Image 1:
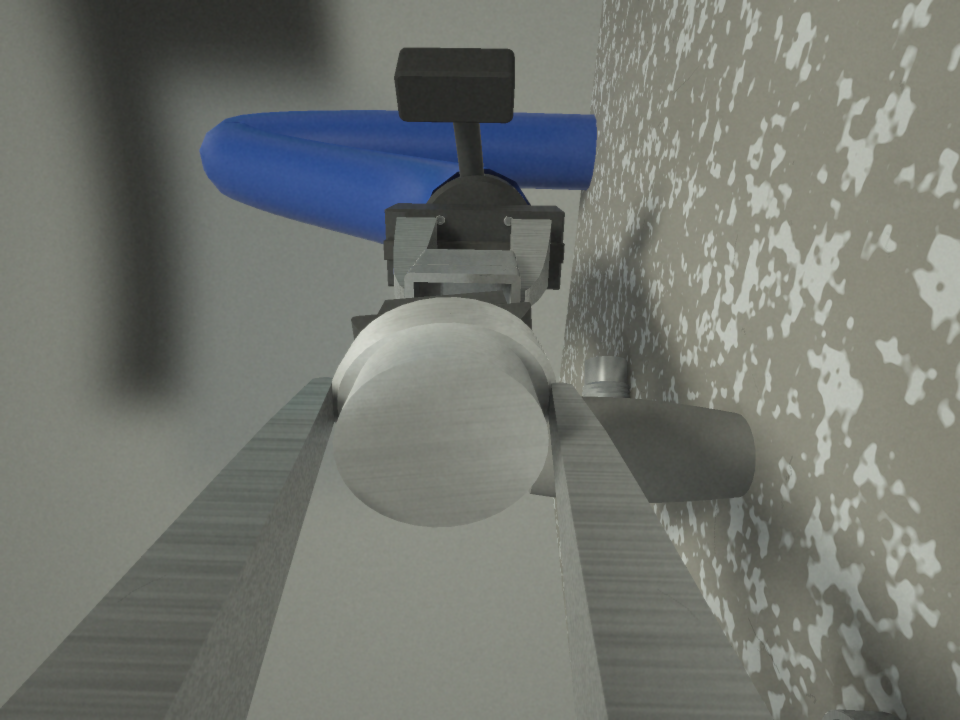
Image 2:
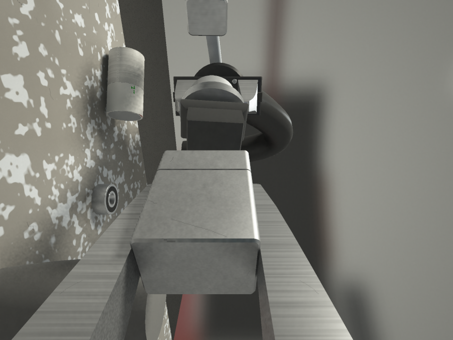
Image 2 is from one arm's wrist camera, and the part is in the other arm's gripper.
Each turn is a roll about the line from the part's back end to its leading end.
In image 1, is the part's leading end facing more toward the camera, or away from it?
Away
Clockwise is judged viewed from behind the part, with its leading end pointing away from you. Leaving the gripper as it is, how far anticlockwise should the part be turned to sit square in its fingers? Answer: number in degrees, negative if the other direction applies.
-5
